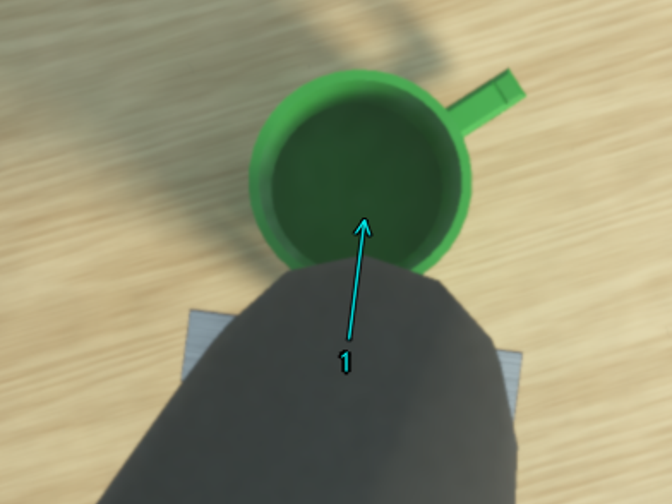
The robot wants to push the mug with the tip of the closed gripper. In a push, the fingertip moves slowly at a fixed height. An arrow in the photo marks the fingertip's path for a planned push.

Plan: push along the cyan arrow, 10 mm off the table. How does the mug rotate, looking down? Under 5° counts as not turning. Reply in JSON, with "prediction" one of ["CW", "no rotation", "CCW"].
{"prediction": "no rotation"}

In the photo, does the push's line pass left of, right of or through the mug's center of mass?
Through it

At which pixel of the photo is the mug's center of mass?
[371, 177]

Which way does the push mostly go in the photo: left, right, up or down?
up

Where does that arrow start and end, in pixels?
From [349, 339] to [364, 220]
